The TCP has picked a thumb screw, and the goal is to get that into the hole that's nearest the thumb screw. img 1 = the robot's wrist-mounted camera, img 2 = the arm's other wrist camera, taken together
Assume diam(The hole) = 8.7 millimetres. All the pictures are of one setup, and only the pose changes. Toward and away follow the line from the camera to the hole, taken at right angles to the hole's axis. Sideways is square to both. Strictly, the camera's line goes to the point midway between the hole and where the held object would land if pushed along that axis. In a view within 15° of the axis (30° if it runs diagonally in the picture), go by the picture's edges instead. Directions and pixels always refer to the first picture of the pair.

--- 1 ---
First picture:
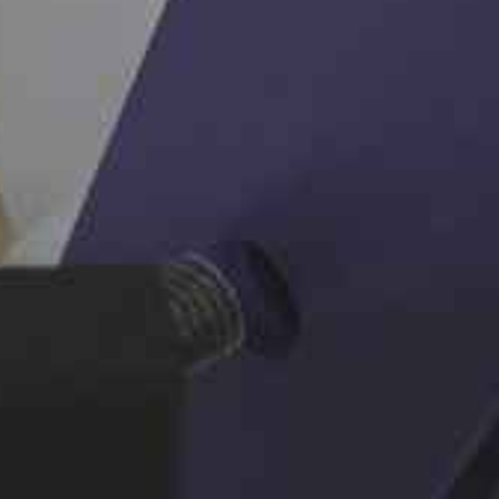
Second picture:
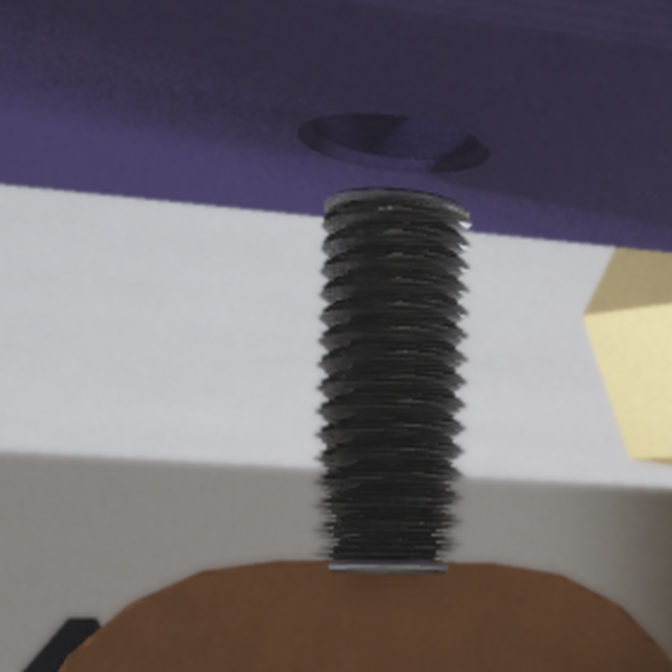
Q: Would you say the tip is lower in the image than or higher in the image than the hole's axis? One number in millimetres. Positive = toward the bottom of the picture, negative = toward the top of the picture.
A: -1

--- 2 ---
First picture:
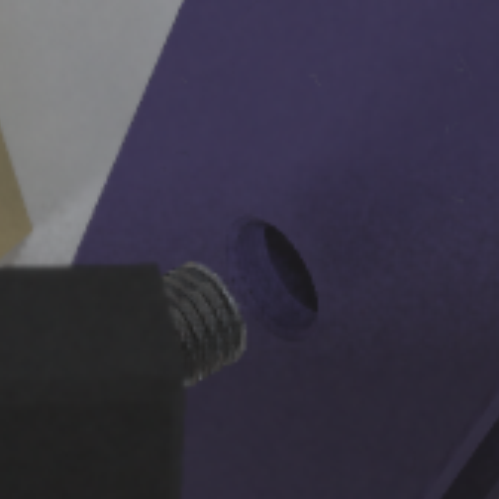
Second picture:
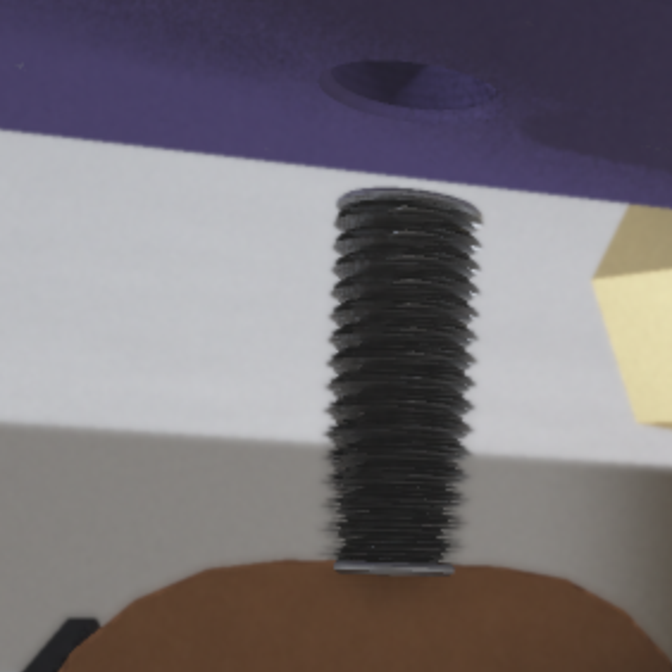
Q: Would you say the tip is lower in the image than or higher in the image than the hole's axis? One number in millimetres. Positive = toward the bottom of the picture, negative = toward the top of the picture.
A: 0

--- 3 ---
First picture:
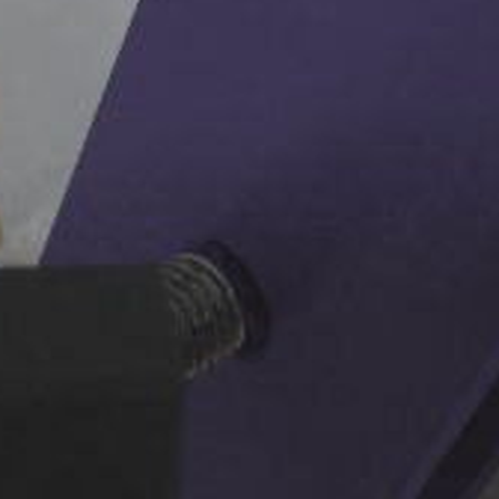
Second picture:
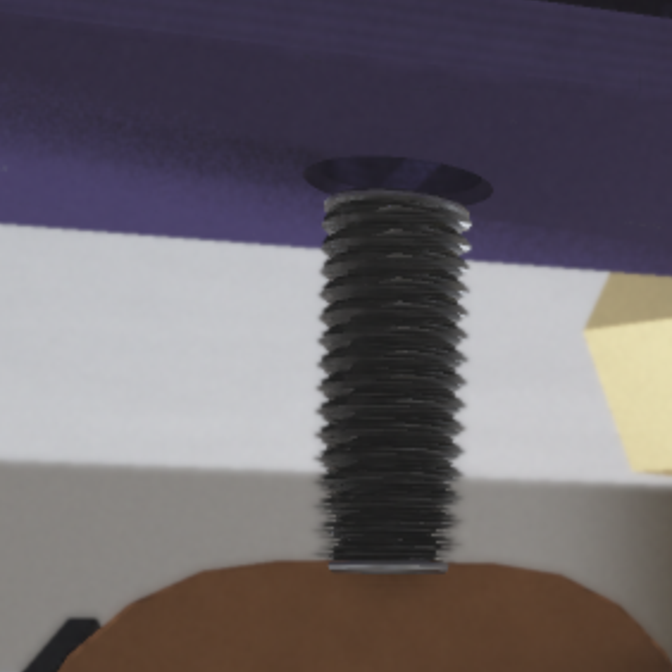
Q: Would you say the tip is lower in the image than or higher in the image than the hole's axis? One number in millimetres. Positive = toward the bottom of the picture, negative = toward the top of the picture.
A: 0

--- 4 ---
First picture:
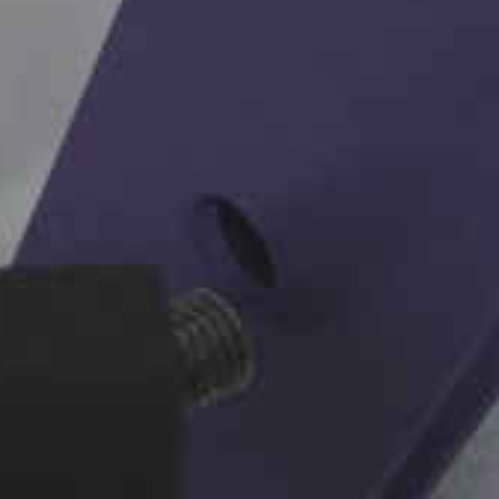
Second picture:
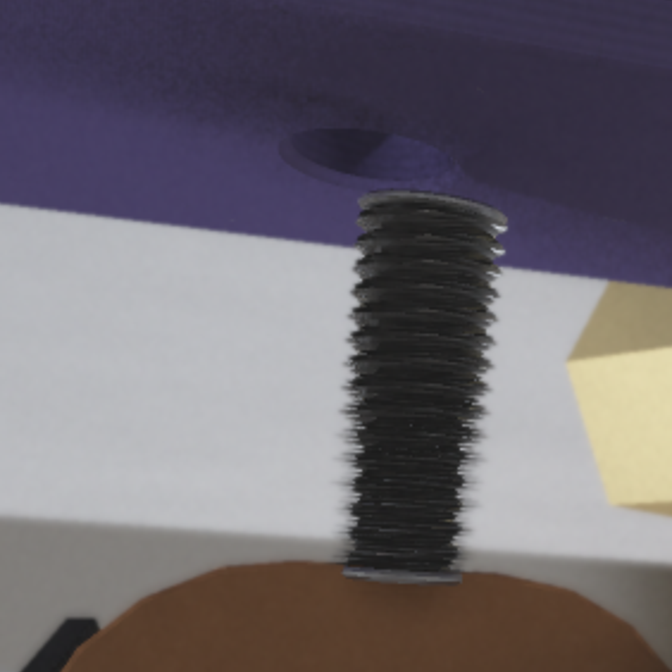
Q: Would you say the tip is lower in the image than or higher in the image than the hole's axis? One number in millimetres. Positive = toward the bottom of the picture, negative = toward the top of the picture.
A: 5

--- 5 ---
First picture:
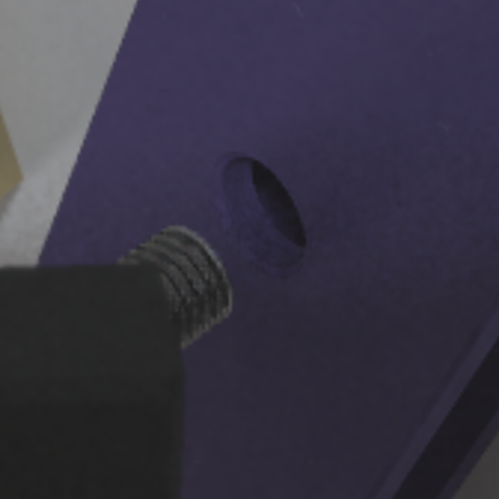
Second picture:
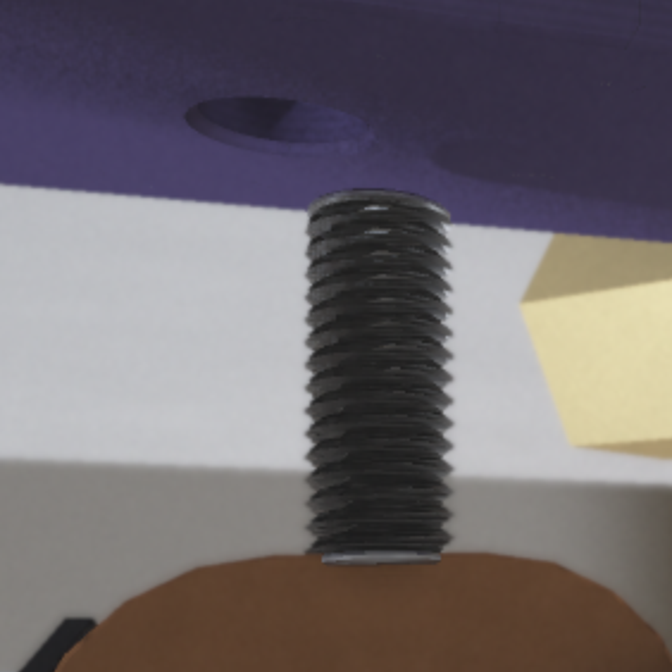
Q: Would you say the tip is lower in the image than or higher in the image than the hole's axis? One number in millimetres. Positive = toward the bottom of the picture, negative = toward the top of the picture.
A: 1

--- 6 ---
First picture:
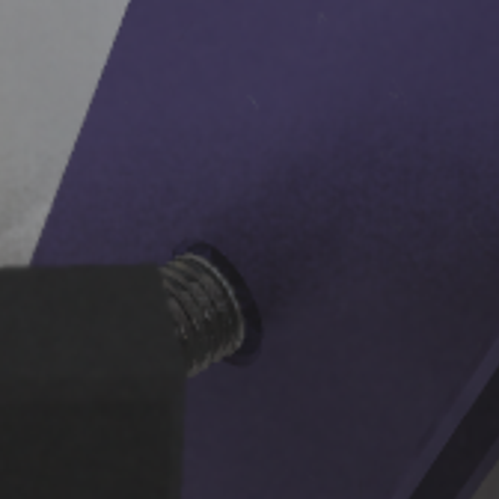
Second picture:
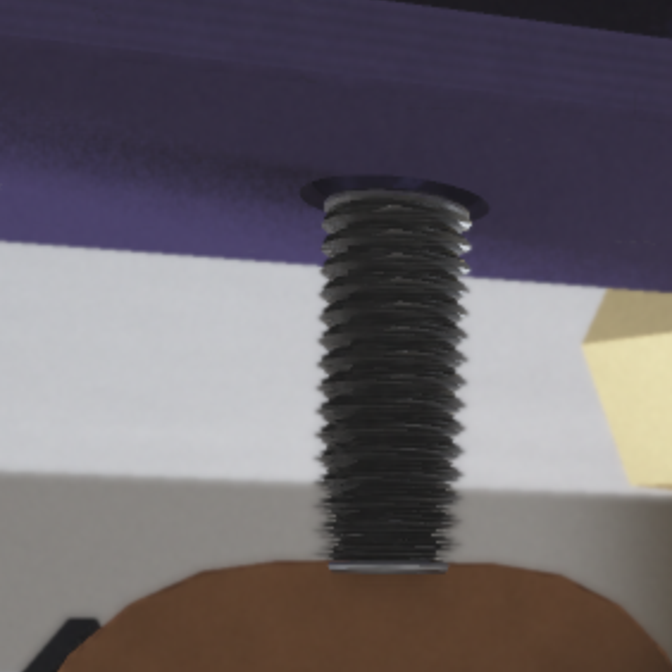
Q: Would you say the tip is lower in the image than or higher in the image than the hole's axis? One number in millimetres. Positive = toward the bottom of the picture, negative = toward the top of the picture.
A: 0
